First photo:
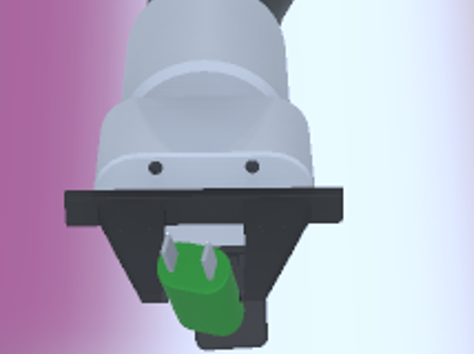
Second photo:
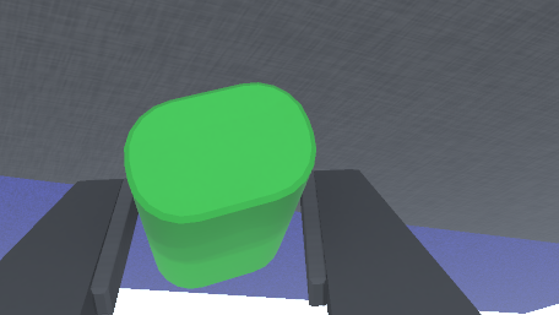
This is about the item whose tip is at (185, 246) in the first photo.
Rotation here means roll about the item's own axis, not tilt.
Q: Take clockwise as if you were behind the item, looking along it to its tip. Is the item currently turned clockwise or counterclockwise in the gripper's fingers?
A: counterclockwise
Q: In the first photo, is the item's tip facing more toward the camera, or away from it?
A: toward
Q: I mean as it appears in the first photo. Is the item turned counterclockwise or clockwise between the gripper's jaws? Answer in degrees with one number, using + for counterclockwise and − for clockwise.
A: -15
